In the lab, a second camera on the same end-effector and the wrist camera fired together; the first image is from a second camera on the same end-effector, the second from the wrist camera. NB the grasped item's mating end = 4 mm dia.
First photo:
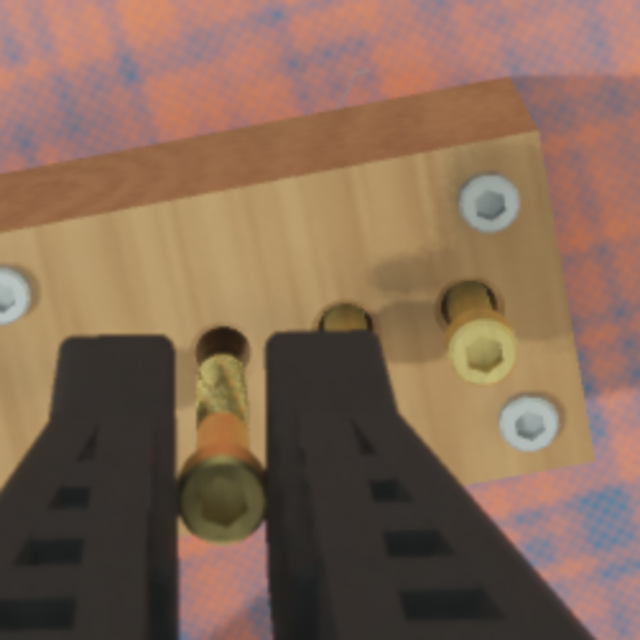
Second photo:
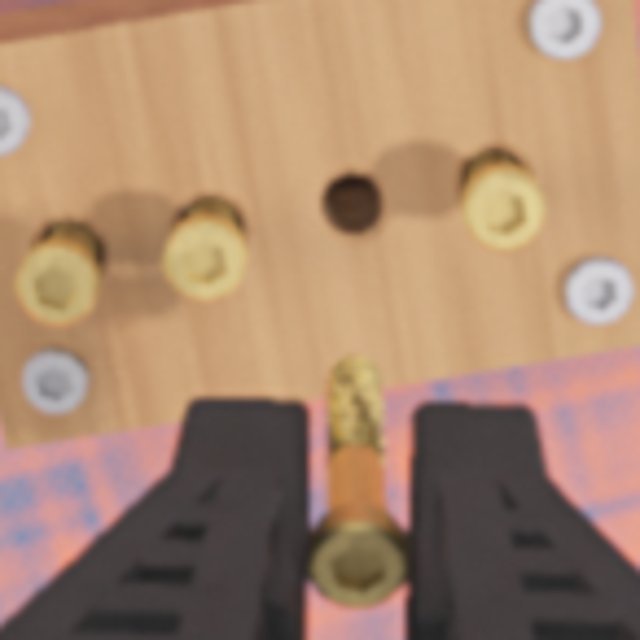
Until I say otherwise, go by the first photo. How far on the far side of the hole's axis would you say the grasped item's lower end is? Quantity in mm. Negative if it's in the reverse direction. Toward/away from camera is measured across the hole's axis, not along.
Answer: -7
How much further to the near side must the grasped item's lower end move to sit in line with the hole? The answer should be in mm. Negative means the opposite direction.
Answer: -7
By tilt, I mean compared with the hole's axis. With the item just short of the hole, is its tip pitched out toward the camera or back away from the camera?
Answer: Back away from the camera
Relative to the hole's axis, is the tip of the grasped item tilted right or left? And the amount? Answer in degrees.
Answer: 0 deg
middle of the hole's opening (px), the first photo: (223, 355)
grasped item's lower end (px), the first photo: (222, 377)
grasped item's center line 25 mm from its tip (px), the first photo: (222, 485)
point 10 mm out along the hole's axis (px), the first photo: (222, 400)
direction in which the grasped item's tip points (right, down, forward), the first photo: [0.00, -0.11, 0.99]
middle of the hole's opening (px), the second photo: (352, 206)
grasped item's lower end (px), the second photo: (354, 379)
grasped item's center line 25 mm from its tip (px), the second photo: (357, 544)
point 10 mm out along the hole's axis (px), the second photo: (354, 236)
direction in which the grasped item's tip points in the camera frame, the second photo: [-0.02, -0.50, 0.86]
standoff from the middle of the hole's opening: 22 mm
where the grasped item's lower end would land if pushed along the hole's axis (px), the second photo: (349, 296)
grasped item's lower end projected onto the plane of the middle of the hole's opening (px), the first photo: (223, 278)
